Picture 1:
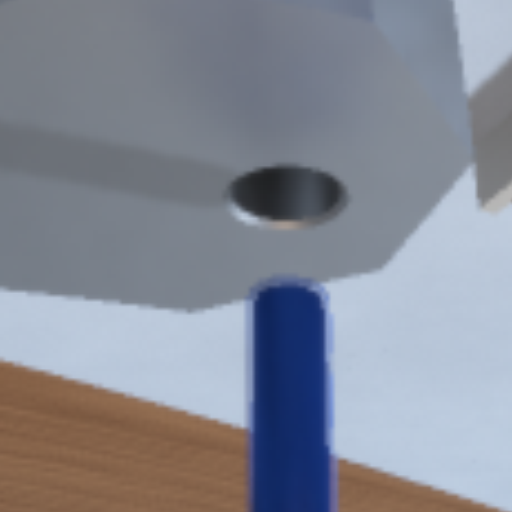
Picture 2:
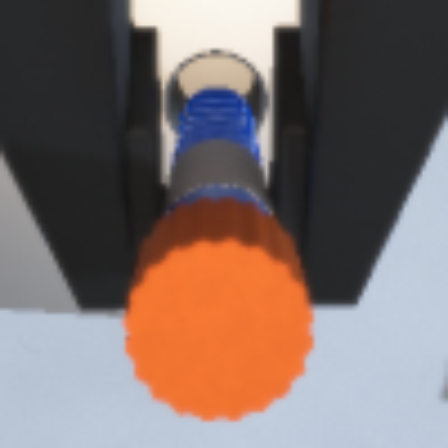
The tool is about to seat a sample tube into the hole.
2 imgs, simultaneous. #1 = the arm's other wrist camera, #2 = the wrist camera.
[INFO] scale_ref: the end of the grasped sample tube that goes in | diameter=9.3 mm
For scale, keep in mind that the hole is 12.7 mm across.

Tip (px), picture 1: (287, 293)
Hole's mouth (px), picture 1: (286, 198)
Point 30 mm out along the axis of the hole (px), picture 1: (293, 442)
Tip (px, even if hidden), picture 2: (216, 120)
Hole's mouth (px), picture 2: (215, 101)
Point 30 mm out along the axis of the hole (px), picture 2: (216, 131)
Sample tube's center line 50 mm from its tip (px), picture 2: (217, 189)
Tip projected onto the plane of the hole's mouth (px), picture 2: (216, 110)
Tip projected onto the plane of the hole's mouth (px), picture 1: (284, 204)
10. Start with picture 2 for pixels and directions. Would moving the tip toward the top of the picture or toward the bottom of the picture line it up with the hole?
Up
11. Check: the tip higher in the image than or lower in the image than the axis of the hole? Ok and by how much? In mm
Lower, 1.2 mm
